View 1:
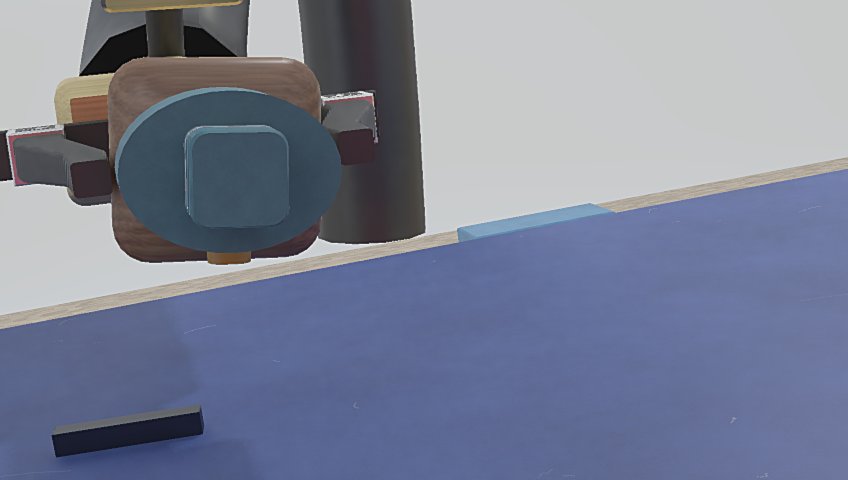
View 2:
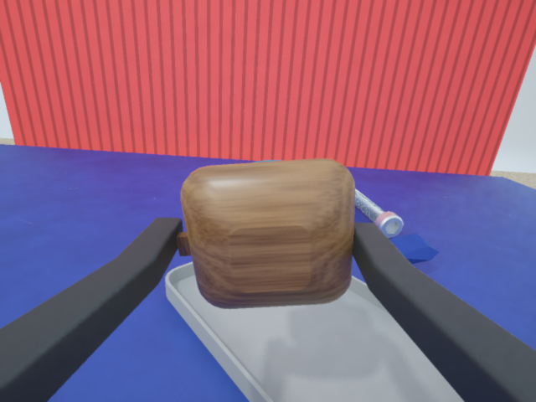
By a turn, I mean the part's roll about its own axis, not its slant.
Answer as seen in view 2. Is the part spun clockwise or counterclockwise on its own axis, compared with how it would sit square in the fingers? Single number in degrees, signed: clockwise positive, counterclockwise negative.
-5.6
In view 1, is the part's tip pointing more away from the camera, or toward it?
toward
